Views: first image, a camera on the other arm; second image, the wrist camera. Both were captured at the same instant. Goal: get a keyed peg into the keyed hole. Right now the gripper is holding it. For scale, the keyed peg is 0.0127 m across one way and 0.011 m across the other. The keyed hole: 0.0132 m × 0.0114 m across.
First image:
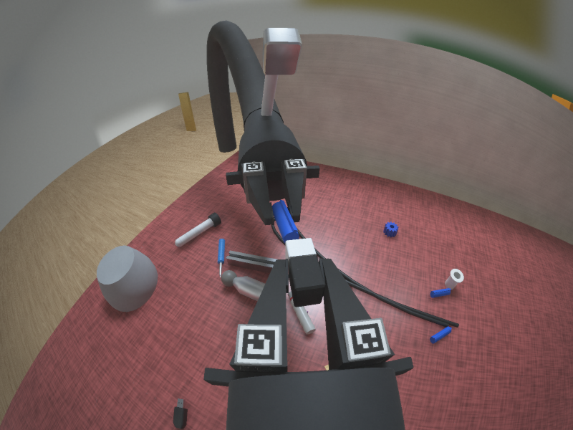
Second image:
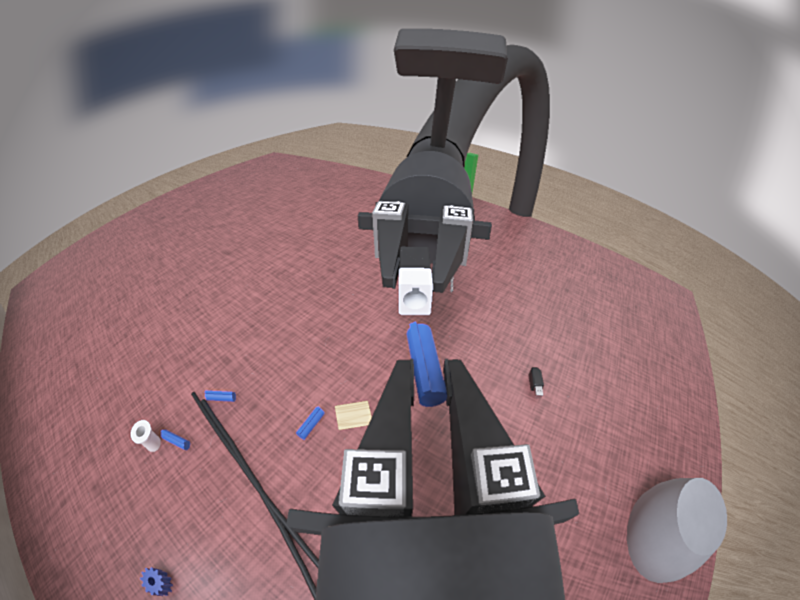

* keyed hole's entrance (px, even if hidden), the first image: (298, 250)
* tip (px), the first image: (291, 238)
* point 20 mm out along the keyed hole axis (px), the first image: (292, 227)
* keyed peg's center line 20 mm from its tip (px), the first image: (283, 219)
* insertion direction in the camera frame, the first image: [0.15, 0.65, -0.75]
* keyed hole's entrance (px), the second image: (415, 299)
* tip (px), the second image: (418, 332)
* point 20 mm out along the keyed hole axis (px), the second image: (415, 331)
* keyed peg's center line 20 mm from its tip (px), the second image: (426, 369)
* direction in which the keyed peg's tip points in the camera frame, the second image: [-0.13, -0.67, 0.73]
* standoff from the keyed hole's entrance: 16 mm
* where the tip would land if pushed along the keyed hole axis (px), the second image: (418, 308)
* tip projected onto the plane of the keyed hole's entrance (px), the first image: (295, 256)

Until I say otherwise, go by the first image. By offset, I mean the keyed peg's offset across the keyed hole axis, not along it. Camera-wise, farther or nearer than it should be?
Farther

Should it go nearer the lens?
Yes

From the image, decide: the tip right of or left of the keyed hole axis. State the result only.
left

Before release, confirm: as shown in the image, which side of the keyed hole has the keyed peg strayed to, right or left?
Left

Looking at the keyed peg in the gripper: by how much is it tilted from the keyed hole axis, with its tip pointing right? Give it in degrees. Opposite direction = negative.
8

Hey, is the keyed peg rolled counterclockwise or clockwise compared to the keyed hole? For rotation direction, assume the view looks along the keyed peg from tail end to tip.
counterclockwise

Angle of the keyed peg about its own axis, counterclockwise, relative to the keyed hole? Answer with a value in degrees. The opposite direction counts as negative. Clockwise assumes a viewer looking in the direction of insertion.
24

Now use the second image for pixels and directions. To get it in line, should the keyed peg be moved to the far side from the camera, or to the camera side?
To the camera side, 5 mm.
